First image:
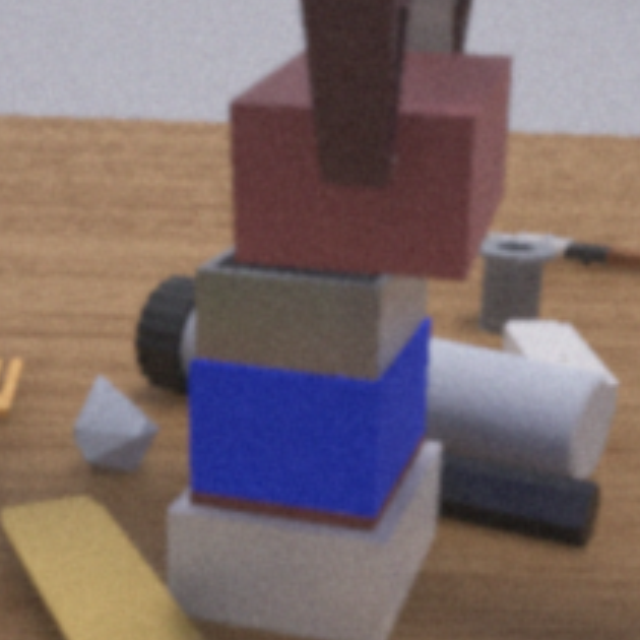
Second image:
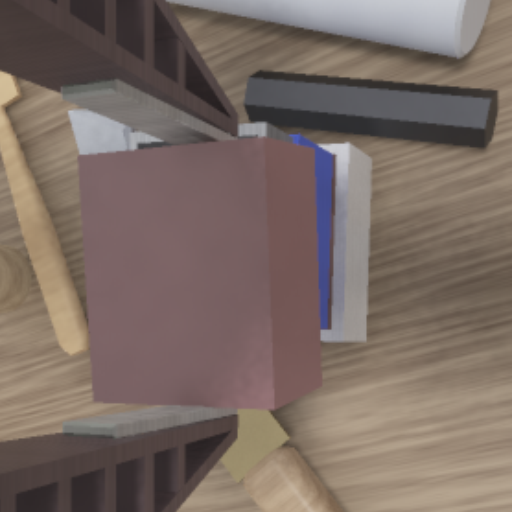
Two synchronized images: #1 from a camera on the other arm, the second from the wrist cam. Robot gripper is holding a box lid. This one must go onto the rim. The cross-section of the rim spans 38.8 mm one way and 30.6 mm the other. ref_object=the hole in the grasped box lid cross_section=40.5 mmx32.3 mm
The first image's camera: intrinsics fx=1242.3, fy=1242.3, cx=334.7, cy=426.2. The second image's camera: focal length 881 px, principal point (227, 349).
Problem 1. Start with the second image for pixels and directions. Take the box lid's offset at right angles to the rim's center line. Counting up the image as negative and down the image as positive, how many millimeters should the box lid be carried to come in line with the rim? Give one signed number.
-7.4 mm
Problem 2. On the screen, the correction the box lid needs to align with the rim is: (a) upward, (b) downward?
(a) upward
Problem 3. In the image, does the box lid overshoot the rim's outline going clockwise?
No.
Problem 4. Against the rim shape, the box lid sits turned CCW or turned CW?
CCW
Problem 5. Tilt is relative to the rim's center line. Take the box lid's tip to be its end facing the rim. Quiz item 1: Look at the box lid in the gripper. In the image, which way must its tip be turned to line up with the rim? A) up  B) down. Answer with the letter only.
B
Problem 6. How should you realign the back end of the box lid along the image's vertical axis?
Tilt it up
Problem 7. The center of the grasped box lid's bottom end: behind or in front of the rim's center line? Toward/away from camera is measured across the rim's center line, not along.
in front
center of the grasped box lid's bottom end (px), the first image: (379, 227)
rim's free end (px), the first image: (321, 251)
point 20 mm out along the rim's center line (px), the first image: (324, 132)
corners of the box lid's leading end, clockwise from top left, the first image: (309, 182), (504, 196), (466, 282), (234, 262)
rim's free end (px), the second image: (193, 224)
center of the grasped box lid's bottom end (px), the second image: (232, 271)
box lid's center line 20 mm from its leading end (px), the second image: (182, 277)
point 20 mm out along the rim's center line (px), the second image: (143, 212)
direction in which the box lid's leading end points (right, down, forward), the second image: [0.42, -0.13, 0.90]
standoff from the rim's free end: 7.4 mm
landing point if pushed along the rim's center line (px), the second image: (247, 274)
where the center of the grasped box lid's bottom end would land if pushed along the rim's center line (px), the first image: (377, 272)
